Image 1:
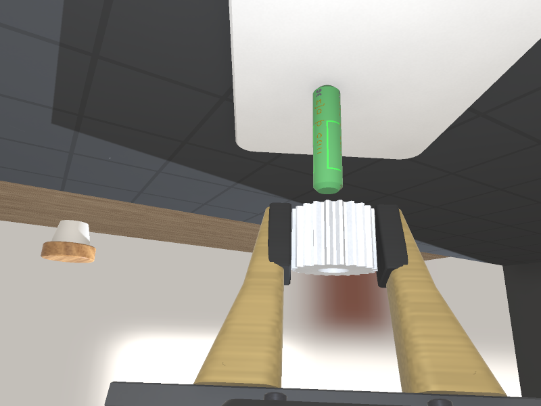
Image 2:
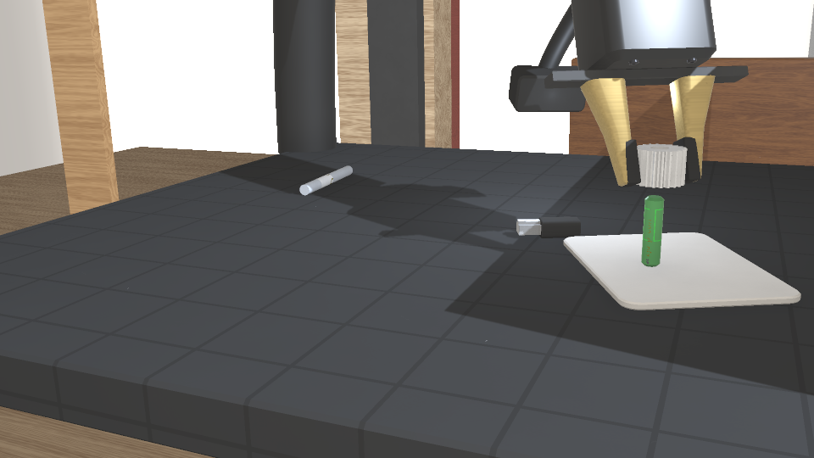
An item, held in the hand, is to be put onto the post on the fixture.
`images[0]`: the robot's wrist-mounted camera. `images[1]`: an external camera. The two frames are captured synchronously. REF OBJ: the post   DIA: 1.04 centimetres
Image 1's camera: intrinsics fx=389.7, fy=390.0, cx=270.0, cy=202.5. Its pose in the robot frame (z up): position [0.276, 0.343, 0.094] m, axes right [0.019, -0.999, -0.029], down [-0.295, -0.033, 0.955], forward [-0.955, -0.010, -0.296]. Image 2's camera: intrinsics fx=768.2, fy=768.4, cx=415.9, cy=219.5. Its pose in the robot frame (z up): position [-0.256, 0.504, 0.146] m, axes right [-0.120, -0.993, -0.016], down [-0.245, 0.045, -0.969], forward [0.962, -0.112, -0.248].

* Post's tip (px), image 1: [328, 190]
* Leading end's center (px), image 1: [332, 212]
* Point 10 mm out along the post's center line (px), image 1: [328, 218]
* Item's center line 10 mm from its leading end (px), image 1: [332, 240]
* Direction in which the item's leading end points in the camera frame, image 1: [0.03, -0.95, 0.30]
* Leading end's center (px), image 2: [657, 183]
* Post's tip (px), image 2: [654, 196]
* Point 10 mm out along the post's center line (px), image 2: [655, 179]
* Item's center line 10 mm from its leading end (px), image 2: [659, 165]
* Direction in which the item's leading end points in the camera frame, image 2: [0.02, 0.97, 0.25]
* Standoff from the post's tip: 7.7 mm
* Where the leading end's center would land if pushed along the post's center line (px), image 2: [657, 196]
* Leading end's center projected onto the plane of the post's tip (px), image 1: [331, 191]
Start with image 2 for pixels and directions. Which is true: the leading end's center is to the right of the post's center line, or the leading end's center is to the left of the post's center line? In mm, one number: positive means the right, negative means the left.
+1.2
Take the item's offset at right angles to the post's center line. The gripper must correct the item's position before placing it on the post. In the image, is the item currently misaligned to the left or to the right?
To the right
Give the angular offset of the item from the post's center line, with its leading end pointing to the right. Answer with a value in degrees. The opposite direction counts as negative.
0
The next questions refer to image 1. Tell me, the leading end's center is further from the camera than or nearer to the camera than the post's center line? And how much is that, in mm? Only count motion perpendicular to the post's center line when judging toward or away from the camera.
Further, 0.2 mm
